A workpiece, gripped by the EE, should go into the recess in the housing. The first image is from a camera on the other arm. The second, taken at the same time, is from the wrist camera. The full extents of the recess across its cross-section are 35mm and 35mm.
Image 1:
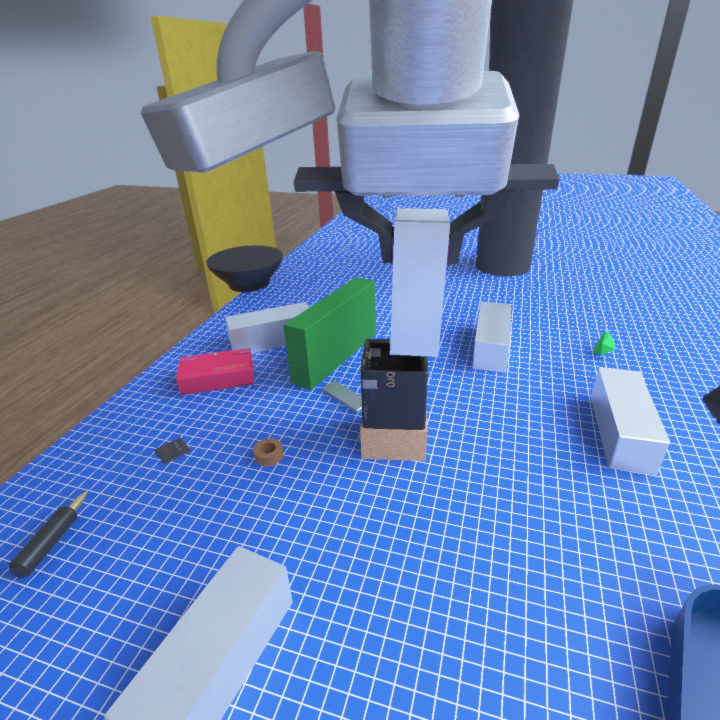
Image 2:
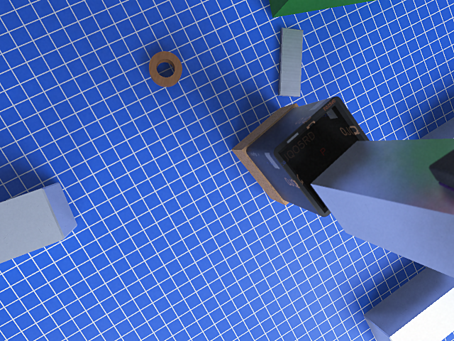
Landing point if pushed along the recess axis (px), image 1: [413, 359]
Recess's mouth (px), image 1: [394, 354]
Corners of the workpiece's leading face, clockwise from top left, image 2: [311, 183], [355, 143], [386, 190], [345, 230]
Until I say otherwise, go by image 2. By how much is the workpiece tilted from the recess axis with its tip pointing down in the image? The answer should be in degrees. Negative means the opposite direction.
1
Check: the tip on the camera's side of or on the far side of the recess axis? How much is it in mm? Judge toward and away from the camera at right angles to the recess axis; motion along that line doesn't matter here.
Far side, 5.6 mm
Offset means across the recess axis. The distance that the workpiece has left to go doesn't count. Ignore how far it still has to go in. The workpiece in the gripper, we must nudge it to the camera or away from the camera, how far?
To the camera, 5.6 mm.
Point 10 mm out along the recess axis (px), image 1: [394, 341]
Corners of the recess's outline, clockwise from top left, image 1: [370, 340], [421, 341], [422, 369], [366, 368]
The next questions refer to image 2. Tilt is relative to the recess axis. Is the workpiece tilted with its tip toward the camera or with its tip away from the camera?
It's tilted 3° with its tip toward the camera.
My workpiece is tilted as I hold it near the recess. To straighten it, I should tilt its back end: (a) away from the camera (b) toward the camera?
b
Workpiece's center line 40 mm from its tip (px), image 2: [428, 202]
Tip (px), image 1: [414, 345]
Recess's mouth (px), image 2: [330, 157]
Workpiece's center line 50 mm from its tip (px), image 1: [418, 269]
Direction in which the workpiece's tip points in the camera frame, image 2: [-0.26, -0.07, 0.96]
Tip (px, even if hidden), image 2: [350, 187]
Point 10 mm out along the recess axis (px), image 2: [342, 158]
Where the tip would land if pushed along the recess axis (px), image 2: [337, 184]
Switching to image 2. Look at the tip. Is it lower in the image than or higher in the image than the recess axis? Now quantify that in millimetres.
Lower, 12.2 mm
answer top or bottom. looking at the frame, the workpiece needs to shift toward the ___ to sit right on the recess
top
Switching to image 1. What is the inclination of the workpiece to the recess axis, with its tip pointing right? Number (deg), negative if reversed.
-2
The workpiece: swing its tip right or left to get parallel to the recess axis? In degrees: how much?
Right, 2 degrees
